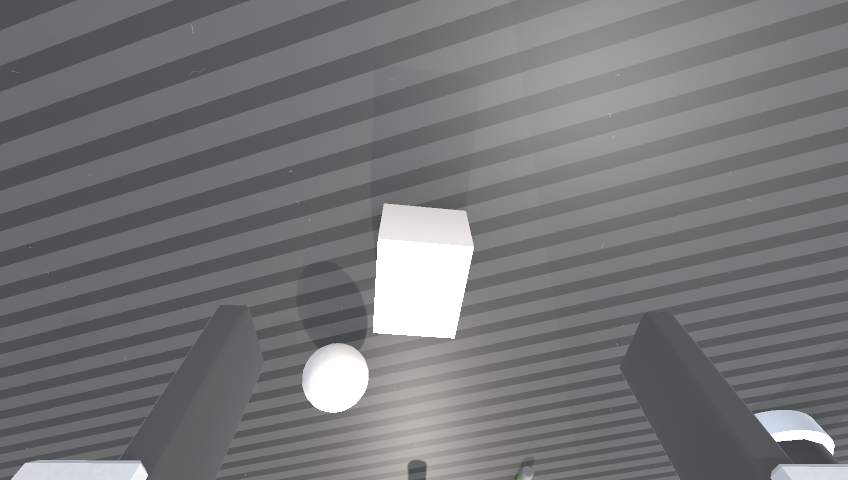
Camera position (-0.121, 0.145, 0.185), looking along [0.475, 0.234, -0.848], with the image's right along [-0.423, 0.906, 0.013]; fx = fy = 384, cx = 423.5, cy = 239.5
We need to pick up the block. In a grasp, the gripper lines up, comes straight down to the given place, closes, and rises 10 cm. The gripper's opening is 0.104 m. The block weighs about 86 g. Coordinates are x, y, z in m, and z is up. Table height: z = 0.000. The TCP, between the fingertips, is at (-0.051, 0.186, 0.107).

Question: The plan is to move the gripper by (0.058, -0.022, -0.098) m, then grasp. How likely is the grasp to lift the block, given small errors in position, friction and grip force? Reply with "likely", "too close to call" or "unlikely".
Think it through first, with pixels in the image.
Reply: Open fingertips: (259, 259) and (447, 263)
Their height above the table: 0.009 m
Way in: a finger hits the block at (464, 277).
Answer: unlikely
